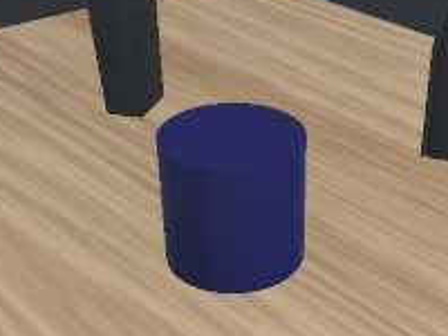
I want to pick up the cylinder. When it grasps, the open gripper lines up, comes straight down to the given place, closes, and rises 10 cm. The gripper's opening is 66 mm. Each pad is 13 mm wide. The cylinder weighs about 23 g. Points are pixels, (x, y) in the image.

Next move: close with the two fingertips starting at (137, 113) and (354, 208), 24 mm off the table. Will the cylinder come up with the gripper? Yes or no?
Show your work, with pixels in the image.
Way in: clear.
The fingers overlap it by 7 mm from their tips.
Width at the pads: 31 mm
Once gripped, the pads press on it head-on.
Weight: about 23 g
Center of mass: (233, 195), 2 mm horizontally from the middle of where it's gripped
The pads can hold that.
Answer: Yes
